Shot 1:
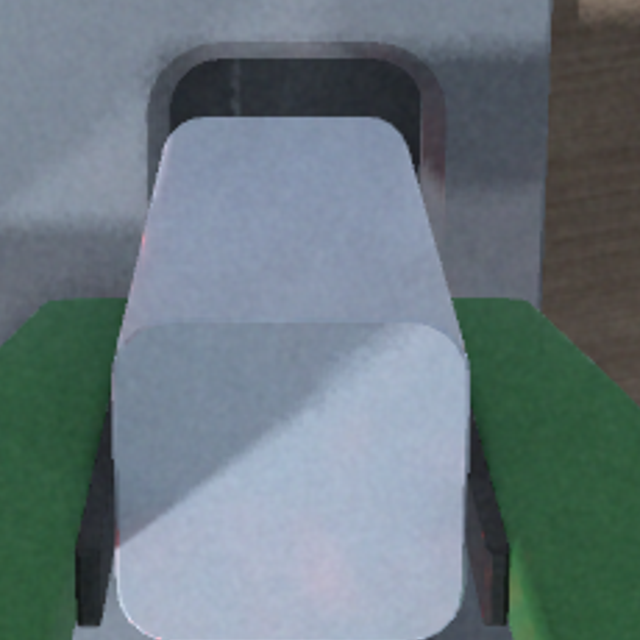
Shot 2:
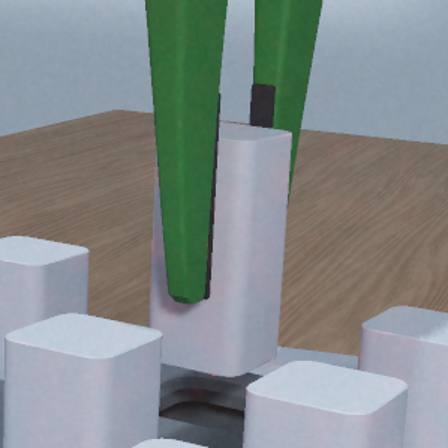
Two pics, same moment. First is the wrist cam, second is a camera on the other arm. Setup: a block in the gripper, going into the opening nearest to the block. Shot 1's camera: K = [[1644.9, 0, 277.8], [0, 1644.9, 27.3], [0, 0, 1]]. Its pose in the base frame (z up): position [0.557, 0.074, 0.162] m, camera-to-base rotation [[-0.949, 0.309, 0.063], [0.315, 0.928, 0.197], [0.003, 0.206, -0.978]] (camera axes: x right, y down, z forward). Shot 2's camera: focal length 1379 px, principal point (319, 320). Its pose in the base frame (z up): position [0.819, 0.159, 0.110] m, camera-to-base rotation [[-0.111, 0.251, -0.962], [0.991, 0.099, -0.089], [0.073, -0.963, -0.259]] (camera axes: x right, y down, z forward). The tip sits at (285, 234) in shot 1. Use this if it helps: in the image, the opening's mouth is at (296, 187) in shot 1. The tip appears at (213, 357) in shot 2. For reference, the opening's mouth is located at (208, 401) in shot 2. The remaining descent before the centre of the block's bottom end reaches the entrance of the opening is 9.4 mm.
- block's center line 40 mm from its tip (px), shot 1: (290, 459)
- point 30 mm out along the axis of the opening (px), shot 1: (302, 316)
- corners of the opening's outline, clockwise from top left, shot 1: (167, 63), (426, 63), (421, 307), (171, 307)
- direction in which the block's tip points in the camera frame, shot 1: [0.00, -0.21, 0.98]
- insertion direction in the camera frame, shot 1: [0.00, -0.21, 0.98]
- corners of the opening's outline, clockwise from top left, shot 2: (128, 405), (187, 376), (285, 397), (231, 429)
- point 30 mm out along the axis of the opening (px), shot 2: (216, 249)
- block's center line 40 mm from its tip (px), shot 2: (224, 147)
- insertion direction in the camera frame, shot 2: [-0.07, 0.96, 0.26]
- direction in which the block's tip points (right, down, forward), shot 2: [-0.07, 0.96, 0.26]
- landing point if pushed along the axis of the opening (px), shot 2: (210, 404)
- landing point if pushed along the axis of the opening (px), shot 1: (284, 198)
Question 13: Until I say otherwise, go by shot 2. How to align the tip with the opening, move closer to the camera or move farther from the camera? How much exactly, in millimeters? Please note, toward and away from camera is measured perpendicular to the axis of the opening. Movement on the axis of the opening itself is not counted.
farther, 1 mm
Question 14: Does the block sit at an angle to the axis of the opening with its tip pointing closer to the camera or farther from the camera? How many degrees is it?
0°
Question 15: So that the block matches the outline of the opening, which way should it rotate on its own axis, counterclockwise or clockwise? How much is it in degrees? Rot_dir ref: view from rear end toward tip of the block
0°
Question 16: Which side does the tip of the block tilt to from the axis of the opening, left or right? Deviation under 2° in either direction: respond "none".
none
